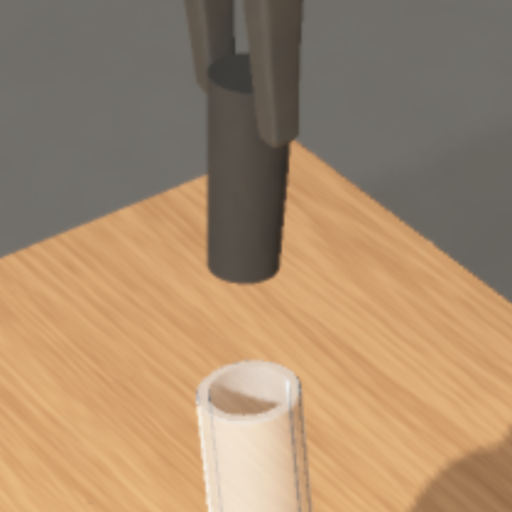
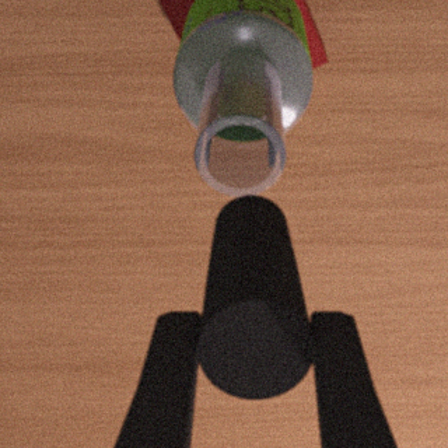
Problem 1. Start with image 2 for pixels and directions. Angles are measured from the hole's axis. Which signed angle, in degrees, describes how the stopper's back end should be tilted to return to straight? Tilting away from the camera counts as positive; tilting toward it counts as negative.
+7°

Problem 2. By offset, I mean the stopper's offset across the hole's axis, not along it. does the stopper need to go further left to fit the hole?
yes
